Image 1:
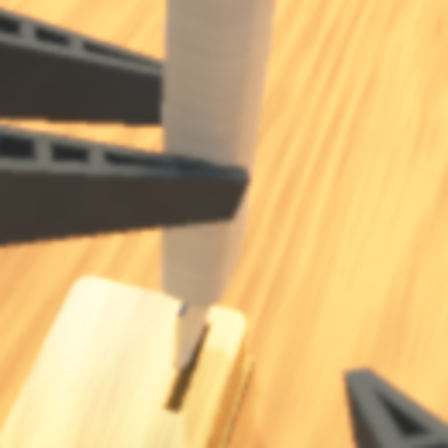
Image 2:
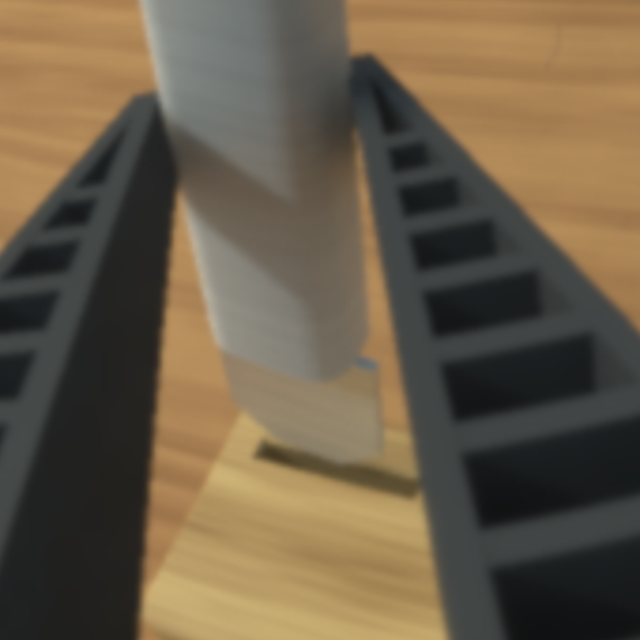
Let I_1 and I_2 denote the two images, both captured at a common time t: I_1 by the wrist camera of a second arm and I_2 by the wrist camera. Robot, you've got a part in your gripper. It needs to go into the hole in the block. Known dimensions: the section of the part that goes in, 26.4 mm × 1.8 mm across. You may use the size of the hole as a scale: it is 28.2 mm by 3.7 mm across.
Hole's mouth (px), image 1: [188, 364]
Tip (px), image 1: [194, 343]
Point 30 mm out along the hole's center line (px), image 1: [188, 289]
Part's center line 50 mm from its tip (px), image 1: [205, 216]
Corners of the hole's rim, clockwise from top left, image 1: [197, 321], [210, 324], [179, 411], [164, 408]
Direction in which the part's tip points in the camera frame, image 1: [-0.08, 0.53, 0.84]
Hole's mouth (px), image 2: [338, 468]
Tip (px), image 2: [310, 450]
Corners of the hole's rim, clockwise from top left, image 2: [265, 439], [422, 478], [415, 497], [257, 456]
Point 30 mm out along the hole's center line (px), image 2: [308, 368]
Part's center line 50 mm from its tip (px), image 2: [278, 246]
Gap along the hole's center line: 3 mm
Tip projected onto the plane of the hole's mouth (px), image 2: [313, 460]
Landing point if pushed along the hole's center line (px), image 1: [194, 351]
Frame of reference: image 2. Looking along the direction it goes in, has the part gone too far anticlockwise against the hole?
No
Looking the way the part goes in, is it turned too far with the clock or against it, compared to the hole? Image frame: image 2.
With it
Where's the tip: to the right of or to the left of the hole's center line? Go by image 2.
Left
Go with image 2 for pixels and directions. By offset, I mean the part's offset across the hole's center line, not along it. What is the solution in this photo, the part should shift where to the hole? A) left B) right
B
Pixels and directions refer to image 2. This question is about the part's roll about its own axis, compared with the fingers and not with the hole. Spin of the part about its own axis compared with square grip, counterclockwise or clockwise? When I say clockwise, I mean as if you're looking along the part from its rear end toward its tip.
Clockwise
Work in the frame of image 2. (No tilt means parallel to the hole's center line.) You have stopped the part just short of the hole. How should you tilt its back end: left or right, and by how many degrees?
Left, 5°
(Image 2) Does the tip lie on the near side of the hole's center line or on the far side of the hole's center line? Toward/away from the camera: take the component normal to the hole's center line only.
Far side
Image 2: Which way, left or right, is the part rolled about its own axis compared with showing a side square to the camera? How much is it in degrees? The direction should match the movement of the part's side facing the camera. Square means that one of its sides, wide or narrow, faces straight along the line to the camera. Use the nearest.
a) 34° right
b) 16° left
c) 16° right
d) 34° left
d
